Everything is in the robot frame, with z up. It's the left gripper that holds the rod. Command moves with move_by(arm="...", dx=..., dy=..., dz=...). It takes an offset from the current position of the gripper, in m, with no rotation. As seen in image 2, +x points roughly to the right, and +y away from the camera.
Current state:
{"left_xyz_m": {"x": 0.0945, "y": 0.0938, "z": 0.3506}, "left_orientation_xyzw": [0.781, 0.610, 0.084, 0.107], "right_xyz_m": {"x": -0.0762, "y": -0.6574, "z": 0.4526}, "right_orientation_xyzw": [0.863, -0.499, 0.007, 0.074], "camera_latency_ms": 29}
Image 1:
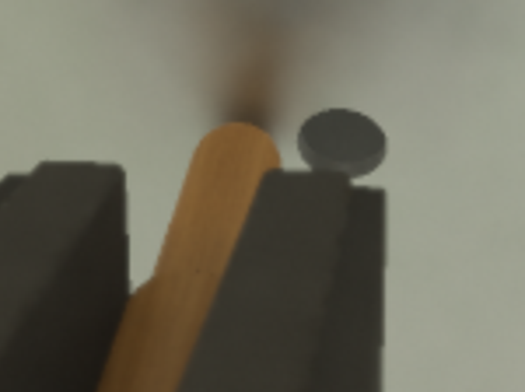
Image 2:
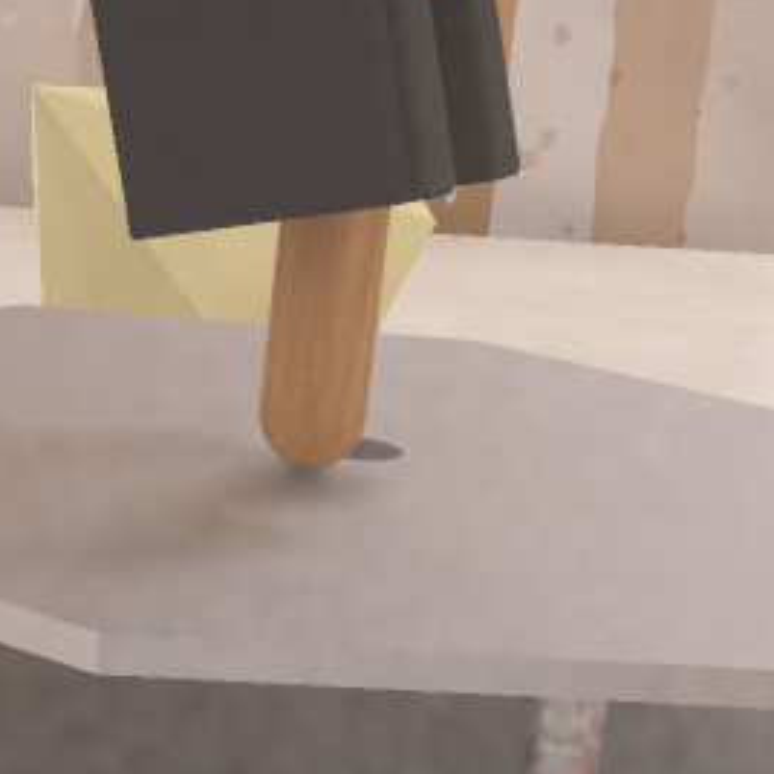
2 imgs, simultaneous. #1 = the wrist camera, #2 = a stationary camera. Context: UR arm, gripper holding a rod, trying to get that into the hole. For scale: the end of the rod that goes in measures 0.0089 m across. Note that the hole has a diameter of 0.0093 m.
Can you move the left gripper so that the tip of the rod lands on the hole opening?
move_by(arm="left", dx=0.0027, dy=0.0096, dz=-0.0001)
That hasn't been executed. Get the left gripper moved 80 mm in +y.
move_by(arm="left", dx=0.0000, dy=0.0800, dz=0.0000)
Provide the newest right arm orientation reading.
[0.863, -0.499, 0.007, 0.074]
